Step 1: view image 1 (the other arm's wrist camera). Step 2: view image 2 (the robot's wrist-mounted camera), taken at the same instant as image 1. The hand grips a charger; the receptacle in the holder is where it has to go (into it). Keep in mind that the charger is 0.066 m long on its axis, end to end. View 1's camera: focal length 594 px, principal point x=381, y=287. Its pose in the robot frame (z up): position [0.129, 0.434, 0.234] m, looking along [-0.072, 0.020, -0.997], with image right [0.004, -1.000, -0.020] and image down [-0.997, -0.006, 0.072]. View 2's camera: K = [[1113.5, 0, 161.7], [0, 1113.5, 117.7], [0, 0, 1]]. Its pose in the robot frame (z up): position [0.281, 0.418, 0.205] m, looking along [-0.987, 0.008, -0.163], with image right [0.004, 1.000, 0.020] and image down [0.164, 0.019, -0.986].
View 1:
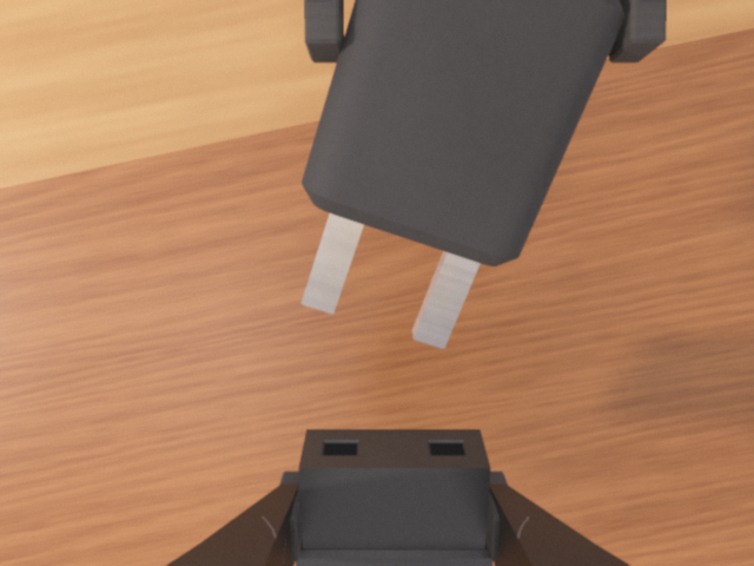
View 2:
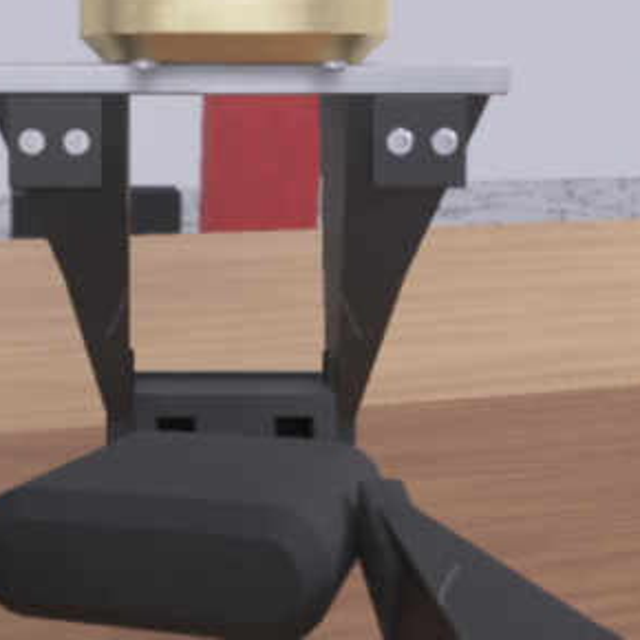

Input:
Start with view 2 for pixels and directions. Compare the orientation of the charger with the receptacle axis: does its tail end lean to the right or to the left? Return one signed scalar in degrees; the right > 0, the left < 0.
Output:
-19
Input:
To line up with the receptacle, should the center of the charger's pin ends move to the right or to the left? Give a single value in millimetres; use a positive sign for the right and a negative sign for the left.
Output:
-4.1
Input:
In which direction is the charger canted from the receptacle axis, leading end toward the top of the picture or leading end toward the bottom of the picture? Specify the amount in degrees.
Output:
0°
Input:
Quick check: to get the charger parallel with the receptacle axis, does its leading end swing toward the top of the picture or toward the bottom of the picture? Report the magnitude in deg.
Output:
0°
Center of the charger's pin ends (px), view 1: x=373, y=324
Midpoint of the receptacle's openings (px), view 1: x=393, y=447
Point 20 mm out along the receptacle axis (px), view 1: x=394, y=360
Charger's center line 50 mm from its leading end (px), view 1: x=471, y=57
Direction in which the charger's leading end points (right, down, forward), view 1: [-0.32, 0.89, 0.33]
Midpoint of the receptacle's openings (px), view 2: x=235, y=430
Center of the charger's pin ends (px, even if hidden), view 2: x=273, y=458
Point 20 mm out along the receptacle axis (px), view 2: x=244, y=450
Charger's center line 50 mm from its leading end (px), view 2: x=180, y=533
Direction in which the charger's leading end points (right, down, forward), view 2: [0.32, 0.11, 0.94]
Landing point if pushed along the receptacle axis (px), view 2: x=257, y=430
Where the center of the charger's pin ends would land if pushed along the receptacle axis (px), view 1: x=373, y=447
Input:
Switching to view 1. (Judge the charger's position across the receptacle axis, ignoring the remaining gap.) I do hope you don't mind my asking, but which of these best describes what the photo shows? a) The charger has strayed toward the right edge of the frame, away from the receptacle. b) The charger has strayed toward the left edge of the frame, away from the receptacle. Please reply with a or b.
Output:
b
